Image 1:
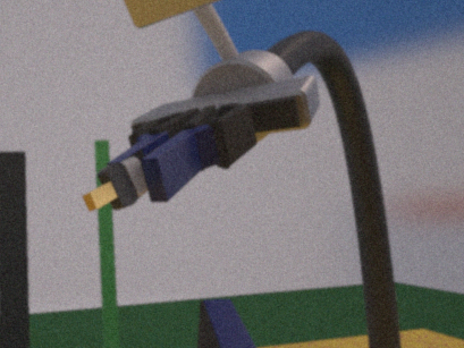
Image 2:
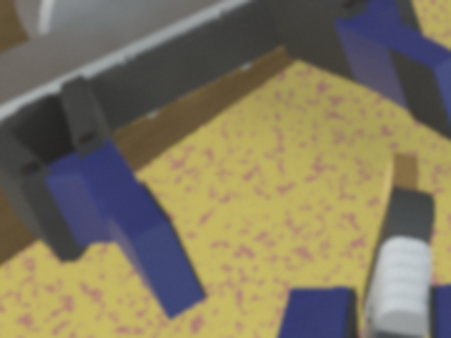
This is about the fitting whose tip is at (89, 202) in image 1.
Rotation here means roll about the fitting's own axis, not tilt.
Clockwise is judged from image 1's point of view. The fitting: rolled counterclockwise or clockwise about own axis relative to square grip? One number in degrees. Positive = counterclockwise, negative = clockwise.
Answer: 15
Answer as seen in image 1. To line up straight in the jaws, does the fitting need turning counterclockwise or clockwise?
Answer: Clockwise
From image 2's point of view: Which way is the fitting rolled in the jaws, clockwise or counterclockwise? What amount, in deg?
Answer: Clockwise, 15°
